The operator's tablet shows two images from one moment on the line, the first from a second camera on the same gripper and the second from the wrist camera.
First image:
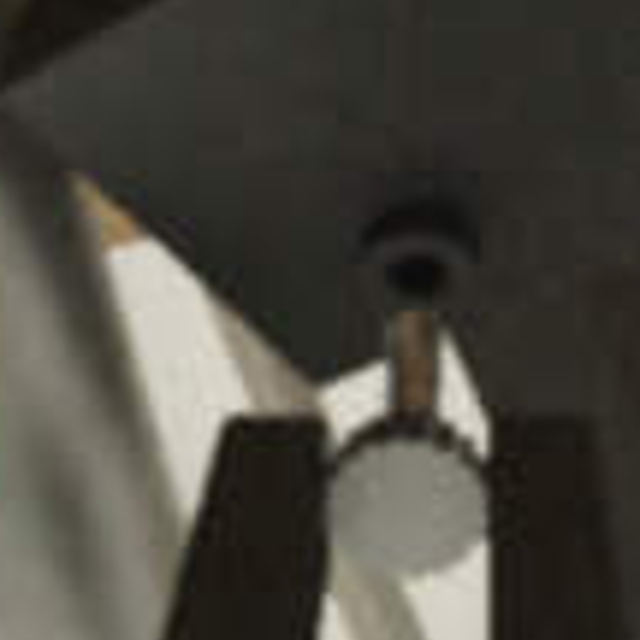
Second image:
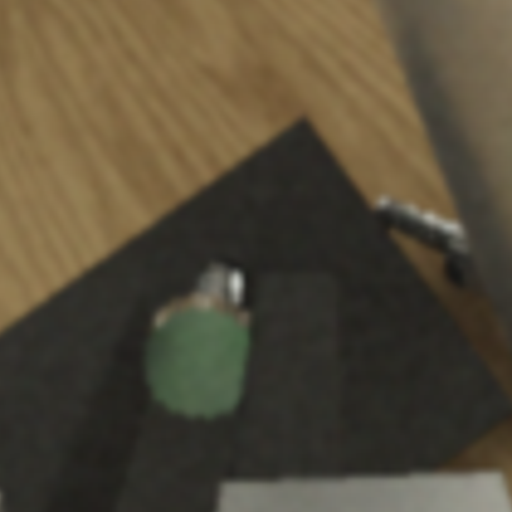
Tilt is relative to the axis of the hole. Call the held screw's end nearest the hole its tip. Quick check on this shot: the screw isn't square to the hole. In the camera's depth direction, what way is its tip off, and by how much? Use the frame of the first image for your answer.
Away from the camera, 19.3°
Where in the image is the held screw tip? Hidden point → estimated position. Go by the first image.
(416, 333)
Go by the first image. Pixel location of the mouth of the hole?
(418, 278)
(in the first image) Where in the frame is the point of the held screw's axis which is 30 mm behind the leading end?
(407, 499)
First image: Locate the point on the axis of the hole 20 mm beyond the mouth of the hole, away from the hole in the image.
(411, 423)
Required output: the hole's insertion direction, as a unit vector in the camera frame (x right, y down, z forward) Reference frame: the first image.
[0.03, -0.62, 0.78]
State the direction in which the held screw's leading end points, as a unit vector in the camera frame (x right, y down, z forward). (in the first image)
[0.02, -0.33, 0.94]
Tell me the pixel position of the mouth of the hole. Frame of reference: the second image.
(224, 284)
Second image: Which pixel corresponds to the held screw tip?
(220, 283)
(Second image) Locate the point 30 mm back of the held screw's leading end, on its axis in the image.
(202, 357)
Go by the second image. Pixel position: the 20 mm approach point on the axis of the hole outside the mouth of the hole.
(214, 280)
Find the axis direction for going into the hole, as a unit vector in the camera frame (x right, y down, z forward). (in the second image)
[-0.03, 0.06, 1.00]
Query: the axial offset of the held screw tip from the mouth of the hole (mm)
8.1 mm
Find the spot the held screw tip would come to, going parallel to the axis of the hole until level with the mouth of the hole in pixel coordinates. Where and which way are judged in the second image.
(223, 284)
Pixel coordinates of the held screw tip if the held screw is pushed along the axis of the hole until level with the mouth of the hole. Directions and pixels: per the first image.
(419, 278)
